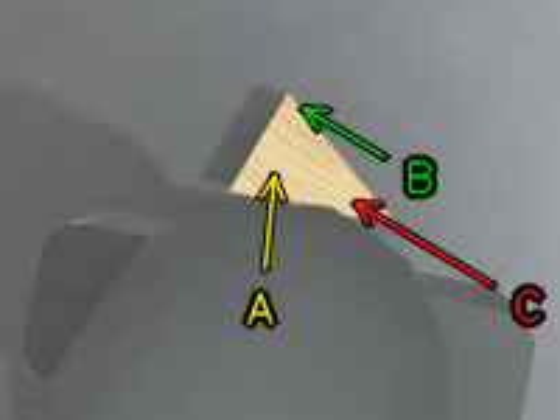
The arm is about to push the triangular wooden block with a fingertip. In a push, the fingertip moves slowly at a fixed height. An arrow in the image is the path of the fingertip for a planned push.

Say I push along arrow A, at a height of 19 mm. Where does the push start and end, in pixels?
From [264, 269] to [274, 176]

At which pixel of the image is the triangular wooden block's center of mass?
[305, 168]

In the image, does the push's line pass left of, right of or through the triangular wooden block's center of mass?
Left of it

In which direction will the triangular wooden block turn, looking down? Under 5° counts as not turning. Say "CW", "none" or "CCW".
CW
